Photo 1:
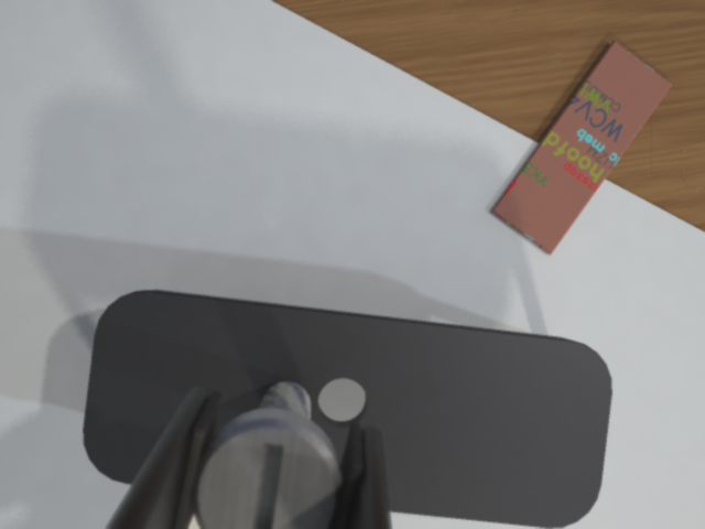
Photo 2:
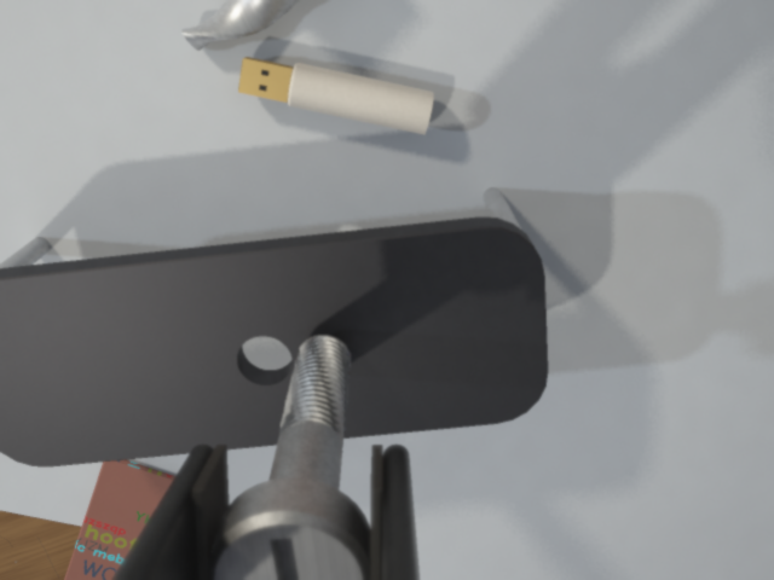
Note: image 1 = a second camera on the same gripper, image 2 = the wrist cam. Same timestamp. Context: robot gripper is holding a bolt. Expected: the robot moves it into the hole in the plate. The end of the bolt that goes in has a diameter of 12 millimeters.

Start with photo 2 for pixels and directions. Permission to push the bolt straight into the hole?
No. Shift the bolt 12.7 mm left and 6.0 mm away from the camera. Then slide it straight in.

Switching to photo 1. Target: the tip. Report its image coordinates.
x=286, y=404

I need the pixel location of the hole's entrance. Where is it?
x=342, y=403

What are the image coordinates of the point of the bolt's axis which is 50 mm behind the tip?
x=274, y=462

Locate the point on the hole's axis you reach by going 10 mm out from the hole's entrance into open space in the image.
x=344, y=411

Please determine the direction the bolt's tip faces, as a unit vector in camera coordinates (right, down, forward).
[-0.05, 0.00, 1.00]

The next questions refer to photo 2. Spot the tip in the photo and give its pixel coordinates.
x=323, y=358

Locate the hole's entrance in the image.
x=264, y=361

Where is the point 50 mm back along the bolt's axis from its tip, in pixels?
x=301, y=503

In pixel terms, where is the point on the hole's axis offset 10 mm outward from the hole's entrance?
x=257, y=383

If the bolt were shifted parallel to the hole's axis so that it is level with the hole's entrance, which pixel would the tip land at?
x=325, y=350

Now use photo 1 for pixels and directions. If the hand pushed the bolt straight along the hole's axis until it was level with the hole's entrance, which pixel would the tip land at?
x=287, y=401
